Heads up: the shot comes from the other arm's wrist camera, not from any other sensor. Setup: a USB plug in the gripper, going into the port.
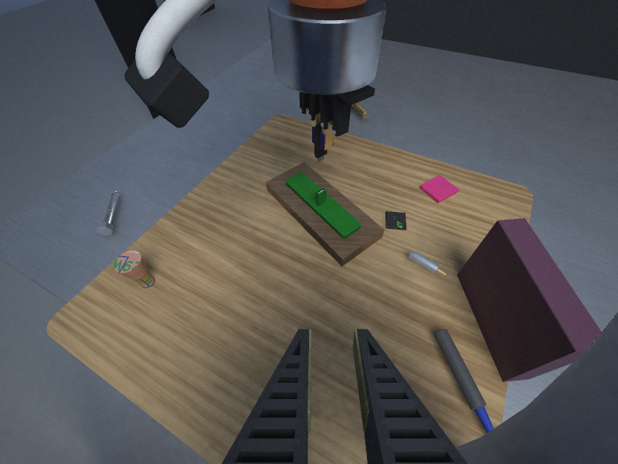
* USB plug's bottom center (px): (320, 160)
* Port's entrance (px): (320, 190)
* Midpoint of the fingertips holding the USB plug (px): (322, 144)
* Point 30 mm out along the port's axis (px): (320, 170)
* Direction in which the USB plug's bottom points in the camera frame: [0.02, 0.61, 0.79]
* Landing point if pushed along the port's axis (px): (320, 190)
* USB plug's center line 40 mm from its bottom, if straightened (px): (320, 126)

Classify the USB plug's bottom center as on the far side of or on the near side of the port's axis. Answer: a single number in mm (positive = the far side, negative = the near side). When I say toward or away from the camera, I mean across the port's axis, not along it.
0.0

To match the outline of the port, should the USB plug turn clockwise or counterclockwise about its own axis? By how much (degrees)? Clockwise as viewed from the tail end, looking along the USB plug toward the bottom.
Unclear from this view: probably between 39.0 degrees clockwise and 7.0 degrees counterclockwise. A closer look or another angle would help.
